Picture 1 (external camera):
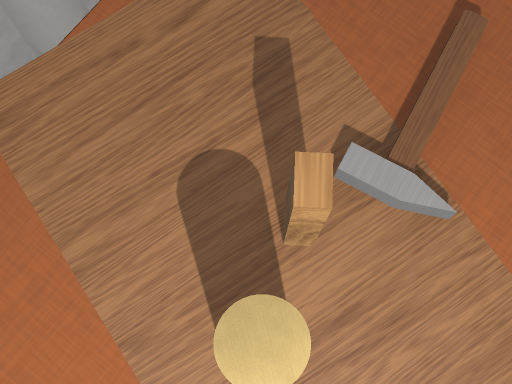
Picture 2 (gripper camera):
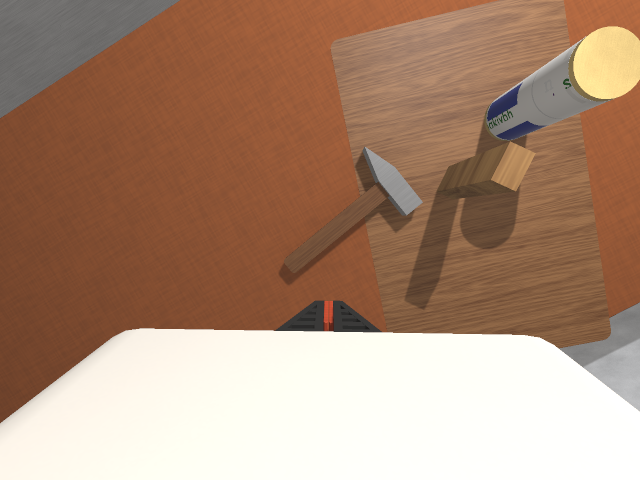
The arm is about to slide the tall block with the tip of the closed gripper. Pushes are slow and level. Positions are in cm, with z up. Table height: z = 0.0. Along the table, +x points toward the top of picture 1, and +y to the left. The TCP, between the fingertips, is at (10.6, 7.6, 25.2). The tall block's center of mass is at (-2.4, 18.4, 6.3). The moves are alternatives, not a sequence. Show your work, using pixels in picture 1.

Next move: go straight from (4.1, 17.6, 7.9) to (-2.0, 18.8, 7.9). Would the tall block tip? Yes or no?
Center of mass: (305, 204)
Path: (317, 106) to (301, 192)
The push is 7.9 cm up, and the edge of the base is 1.7 cm past the center of mass.
Tipping takes table friction over about 0.2, and most tables have more.
Answer: Yes

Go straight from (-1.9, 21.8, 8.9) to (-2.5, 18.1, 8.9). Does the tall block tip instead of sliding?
Center of mass: (305, 204)
Path: (256, 187) to (313, 196)
The push is 8.9 cm up, and the edge of the base is 1.1 cm past the center of mass.
Tipping takes table friction over about 0.1, and most tables have more.
Answer: Yes.
